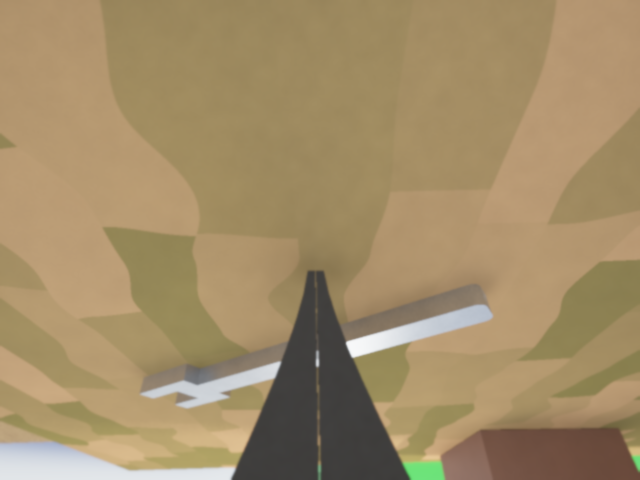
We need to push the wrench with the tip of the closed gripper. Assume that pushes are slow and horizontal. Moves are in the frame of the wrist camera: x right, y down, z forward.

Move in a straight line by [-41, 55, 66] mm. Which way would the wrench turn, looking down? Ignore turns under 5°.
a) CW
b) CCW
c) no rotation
b
